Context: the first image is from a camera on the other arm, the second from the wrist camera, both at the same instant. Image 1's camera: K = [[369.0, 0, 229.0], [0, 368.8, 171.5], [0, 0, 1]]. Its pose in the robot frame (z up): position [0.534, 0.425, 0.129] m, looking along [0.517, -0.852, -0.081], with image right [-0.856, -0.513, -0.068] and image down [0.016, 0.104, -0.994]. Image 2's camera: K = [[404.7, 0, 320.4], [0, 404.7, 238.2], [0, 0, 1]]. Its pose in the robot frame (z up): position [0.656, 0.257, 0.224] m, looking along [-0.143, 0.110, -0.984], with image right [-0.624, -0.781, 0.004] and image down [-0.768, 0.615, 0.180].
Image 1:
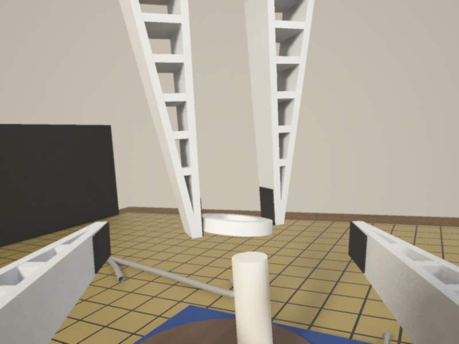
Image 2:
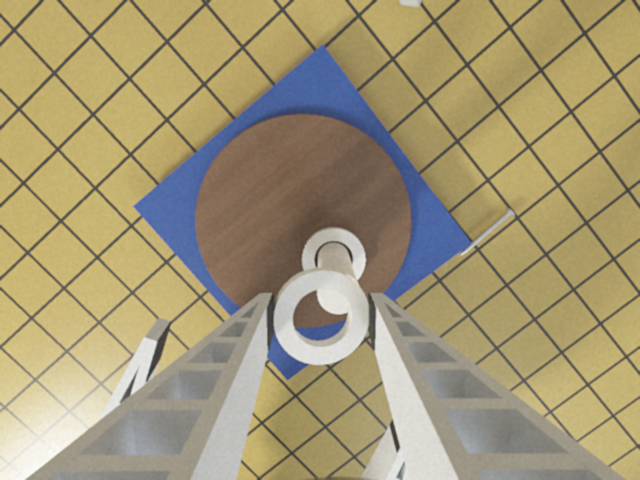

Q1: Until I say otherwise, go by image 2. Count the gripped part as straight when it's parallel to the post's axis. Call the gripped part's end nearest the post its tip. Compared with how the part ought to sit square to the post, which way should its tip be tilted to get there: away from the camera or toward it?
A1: Toward it
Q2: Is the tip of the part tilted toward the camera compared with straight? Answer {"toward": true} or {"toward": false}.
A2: {"toward": false}
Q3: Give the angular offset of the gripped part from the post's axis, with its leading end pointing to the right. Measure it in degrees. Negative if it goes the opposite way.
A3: -10
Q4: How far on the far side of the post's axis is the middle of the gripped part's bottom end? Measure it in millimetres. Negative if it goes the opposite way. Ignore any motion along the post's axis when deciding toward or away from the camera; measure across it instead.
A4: +1.9
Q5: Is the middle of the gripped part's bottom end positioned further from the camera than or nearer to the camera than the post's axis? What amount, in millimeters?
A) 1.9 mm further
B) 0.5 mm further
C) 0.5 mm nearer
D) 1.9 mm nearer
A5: A
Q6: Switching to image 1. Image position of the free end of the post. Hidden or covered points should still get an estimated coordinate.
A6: [249, 257]
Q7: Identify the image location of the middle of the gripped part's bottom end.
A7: [234, 230]
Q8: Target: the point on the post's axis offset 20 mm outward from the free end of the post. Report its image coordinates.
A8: [246, 213]
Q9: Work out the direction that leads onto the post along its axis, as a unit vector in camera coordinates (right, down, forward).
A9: [0.07, 0.99, 0.08]
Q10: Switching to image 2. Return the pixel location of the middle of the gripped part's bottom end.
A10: [319, 313]
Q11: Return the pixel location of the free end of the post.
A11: [338, 293]
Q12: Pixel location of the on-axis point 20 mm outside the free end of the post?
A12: [341, 312]
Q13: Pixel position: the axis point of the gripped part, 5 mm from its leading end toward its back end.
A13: [322, 317]
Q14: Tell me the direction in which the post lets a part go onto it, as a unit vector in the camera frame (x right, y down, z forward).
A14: [0.00, -0.18, 0.98]
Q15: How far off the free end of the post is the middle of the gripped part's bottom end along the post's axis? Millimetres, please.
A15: 13.8 mm
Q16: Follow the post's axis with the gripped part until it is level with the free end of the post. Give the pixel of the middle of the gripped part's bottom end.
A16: [319, 299]
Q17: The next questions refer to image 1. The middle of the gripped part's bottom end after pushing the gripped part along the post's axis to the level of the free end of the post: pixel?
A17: [236, 261]
